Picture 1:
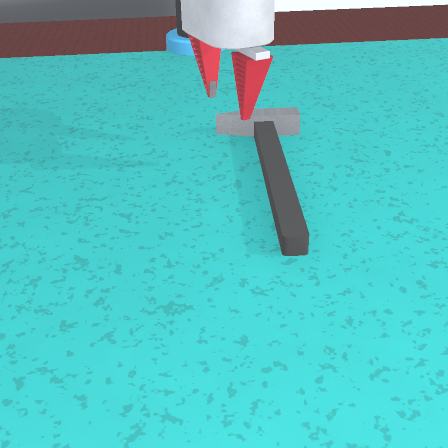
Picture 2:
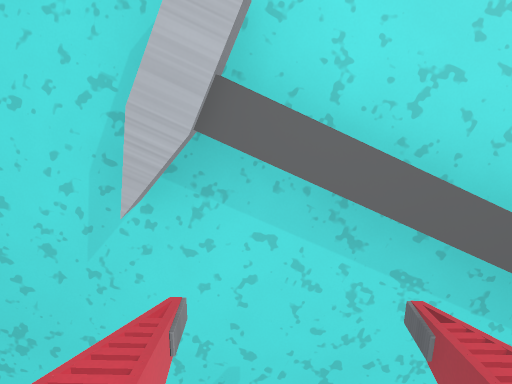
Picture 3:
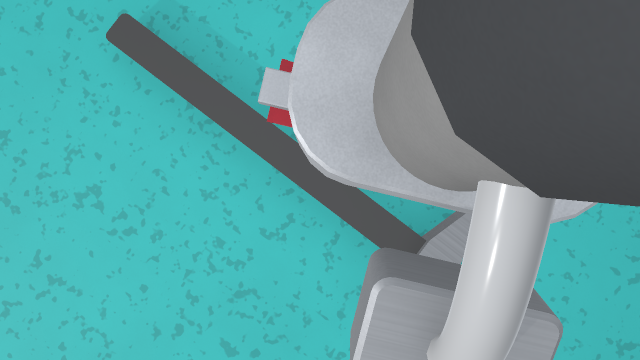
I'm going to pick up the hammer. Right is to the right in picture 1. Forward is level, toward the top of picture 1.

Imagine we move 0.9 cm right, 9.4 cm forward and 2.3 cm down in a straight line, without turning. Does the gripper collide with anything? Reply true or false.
false
